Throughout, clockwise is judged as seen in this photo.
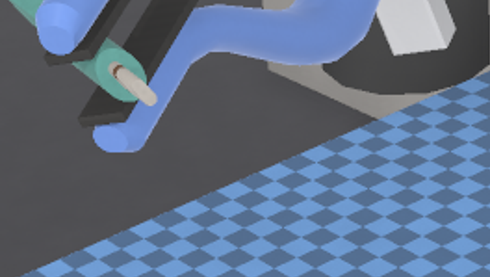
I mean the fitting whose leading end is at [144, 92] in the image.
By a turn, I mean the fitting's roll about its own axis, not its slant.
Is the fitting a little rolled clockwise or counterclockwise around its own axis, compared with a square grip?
counterclockwise
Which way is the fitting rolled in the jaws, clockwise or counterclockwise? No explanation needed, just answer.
counterclockwise
